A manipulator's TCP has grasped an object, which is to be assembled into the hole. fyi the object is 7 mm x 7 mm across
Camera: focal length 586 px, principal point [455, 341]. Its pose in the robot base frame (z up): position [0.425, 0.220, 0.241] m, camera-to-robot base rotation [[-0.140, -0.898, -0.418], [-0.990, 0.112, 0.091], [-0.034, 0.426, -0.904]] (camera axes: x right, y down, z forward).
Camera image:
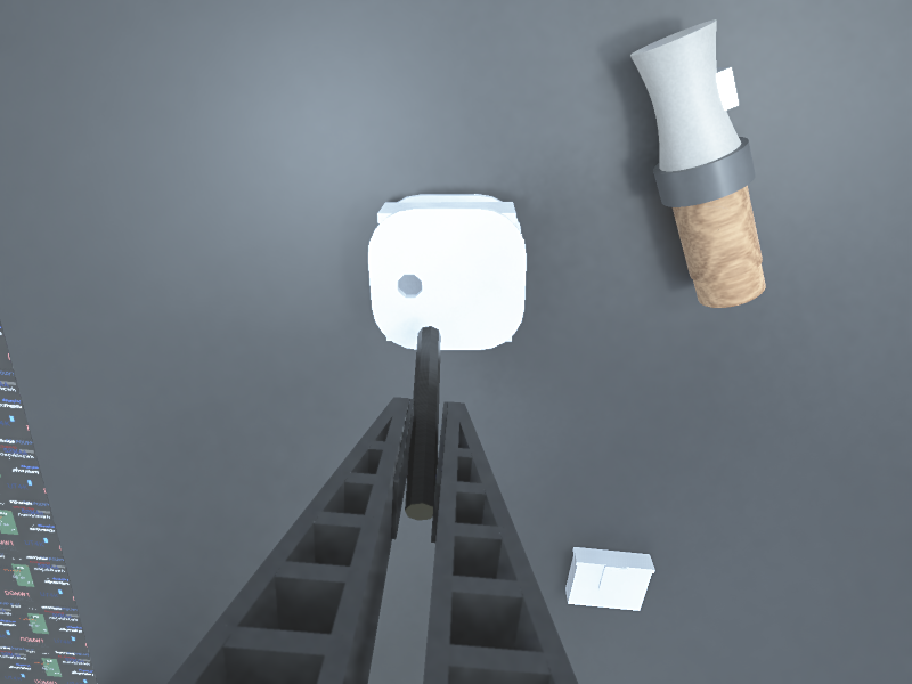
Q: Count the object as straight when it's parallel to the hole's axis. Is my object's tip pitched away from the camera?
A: No.

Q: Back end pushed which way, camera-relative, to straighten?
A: Toward the camera.

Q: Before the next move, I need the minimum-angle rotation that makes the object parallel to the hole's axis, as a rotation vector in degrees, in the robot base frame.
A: [0, 16, 0]

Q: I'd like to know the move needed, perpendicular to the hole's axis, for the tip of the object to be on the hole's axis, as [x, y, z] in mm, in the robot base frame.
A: [14.5, 4.7, 0.0]

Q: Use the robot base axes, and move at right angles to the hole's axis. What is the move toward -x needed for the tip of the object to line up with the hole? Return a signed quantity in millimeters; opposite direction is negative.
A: -14.5

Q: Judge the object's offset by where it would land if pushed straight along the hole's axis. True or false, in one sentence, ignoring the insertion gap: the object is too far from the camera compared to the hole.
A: True, it is too far from the camera.

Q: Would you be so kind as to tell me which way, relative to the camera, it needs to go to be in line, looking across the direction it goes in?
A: Toward the camera

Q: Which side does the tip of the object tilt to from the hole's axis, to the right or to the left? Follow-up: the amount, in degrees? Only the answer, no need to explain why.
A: left, 5.8°

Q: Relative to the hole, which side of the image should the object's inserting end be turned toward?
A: Right
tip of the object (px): [429, 334]
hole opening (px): [409, 286]
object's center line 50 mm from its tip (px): [422, 462]
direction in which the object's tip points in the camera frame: [0.00, -0.66, 0.75]
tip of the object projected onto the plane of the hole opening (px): [431, 325]
